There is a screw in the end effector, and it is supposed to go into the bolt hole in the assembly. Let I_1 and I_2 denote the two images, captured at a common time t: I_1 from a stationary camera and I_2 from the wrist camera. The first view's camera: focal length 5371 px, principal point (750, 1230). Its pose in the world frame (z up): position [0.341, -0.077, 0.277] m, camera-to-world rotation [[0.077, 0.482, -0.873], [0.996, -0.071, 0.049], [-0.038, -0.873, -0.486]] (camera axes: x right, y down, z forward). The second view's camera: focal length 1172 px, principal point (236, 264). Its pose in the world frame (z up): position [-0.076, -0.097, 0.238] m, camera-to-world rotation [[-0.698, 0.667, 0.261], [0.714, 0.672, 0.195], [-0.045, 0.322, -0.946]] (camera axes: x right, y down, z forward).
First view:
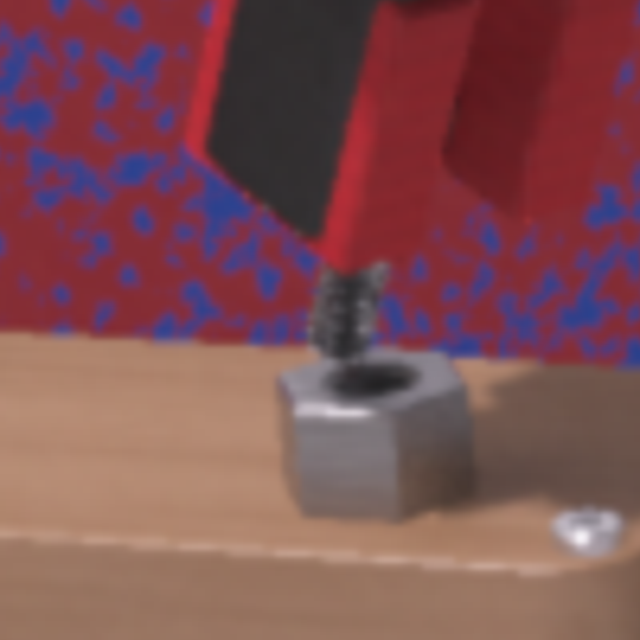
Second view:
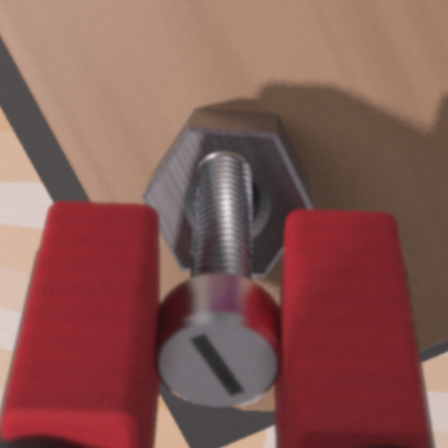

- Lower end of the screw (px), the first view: (336, 346)
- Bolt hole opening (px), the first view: (371, 379)
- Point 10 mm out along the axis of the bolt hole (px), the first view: (362, 253)
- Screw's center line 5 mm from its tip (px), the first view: (349, 291)
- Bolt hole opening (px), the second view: (227, 204)
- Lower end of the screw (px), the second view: (224, 173)
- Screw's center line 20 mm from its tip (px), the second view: (219, 325)
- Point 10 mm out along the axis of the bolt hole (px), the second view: (220, 237)
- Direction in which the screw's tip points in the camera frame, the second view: [0.01, -0.63, 0.78]
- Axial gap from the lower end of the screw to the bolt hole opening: 1.9 mm
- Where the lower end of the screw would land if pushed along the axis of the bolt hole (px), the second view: (225, 168)
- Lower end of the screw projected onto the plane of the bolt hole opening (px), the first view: (338, 370)

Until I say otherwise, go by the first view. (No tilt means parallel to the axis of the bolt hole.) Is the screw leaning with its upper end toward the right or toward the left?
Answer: Its upper end is leaning toward the right.

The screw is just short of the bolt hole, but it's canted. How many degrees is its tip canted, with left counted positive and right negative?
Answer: +15°

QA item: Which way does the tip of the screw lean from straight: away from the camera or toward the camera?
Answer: The tip leans 14° away from the camera.

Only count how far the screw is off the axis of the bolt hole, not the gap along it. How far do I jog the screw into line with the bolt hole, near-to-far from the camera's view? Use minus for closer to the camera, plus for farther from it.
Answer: -2.4 mm

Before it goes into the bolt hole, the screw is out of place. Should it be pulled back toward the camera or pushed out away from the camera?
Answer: Pulled back

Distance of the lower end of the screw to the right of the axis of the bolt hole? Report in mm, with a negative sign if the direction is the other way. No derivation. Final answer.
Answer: -2.5

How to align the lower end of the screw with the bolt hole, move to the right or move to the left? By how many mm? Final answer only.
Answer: Right, 2.5 mm
